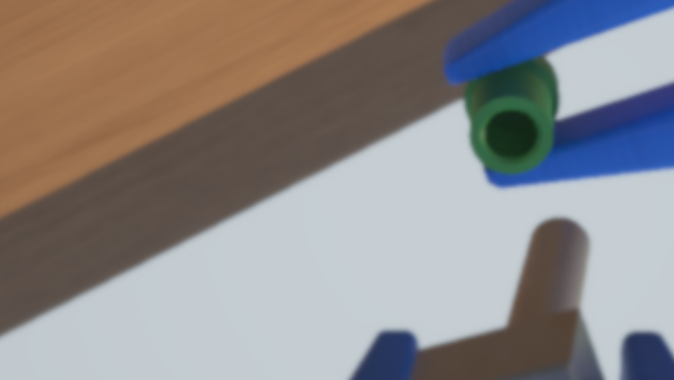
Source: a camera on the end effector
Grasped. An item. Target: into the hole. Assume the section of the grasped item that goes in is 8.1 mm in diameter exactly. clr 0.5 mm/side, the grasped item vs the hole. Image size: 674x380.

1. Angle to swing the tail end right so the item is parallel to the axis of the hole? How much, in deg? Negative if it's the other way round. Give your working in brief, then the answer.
Tip at (559, 245)
30 mm back along its center line: (537, 347)
If it were straight, that would be at (566, 370)
The difference has a component of 28.7 px left
At about 9.01 px/mm, that's 28.7 / 9.01 = 3.2 mm
Its tail end leans asin(3.2 / 30) = 6° that way, so its tip points right
Final answer: 6
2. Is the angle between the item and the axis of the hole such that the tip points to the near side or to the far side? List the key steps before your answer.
If it were straight, the item would be seen about 28° from end-on
It's seen about 23° from end-on
Its tail end leans 28 - 23 = 5° to the near side, so its tip points to the far side
Final answer: far side
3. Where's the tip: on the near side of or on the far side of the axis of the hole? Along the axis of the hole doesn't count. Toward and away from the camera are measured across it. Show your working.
Tip at (559, 245), hole at (511, 136)
Gap along the axis ≈ 52.5 mm
Pushed straight in, it lands at (552, 99)
Its miss has a component of 36.4 px to the near side
Scale that way ≈ 5.52 px/mm
Offset = 36.4 / 5.52 = 6.6 mm
Final answer: near side
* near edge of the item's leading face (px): (560, 216)
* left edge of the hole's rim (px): (484, 136)
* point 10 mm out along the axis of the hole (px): (510, 160)
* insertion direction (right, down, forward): [0.02, -0.42, 0.90]
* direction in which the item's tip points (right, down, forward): [0.13, -0.33, 0.93]
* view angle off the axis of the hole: 23°
